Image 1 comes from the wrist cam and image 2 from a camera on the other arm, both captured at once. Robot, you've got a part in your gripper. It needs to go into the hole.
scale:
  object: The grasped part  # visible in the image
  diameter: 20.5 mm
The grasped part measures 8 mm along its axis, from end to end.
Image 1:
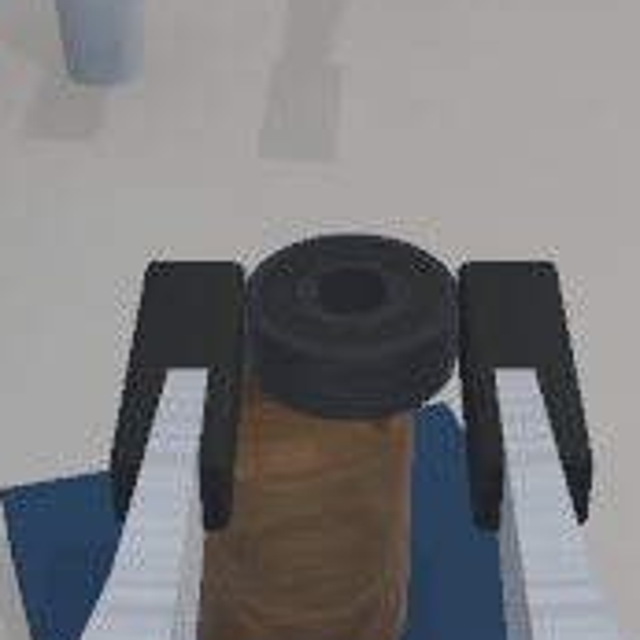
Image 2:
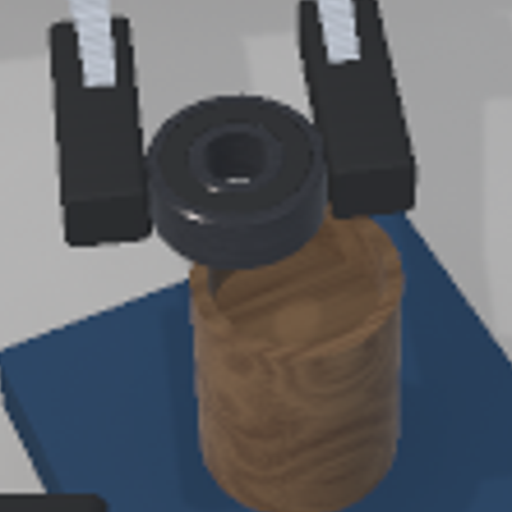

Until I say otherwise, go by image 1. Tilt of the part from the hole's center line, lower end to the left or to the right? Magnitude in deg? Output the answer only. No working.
0 deg
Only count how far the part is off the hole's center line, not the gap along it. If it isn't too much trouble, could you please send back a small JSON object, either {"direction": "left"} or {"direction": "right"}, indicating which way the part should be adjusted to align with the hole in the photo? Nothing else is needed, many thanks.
{"direction": "left"}
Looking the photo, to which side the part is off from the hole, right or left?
Right
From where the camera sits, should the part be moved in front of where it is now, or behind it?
behind
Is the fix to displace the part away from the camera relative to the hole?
Yes
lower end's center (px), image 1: [351, 354]
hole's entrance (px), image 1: [290, 406]
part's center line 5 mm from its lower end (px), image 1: [351, 314]
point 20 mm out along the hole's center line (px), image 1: [286, 250]
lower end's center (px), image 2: [238, 202]
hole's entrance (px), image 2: [296, 274]
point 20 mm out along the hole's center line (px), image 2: [294, 158]
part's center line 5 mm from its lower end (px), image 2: [236, 173]
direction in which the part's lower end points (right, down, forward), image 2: [0.01, 0.76, 0.65]
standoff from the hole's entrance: 10 mm
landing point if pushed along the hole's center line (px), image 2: [240, 258]
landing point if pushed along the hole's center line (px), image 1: [351, 428]
